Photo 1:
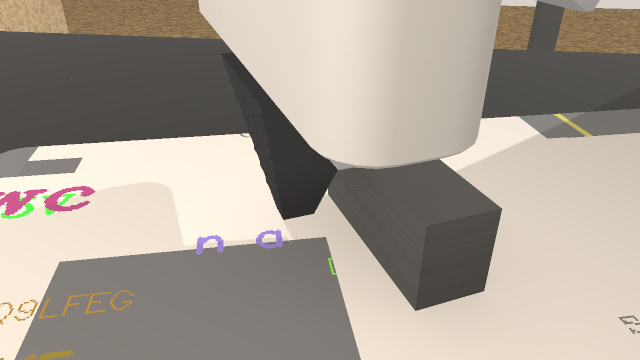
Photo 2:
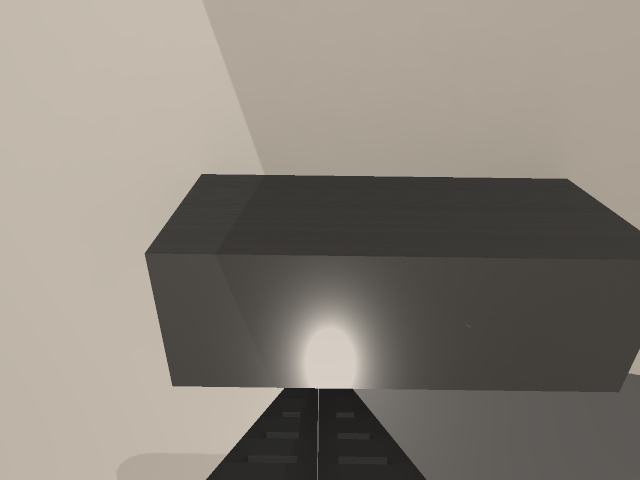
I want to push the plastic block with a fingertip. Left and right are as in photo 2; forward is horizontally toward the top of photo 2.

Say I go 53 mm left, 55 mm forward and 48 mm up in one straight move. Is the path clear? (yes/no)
no
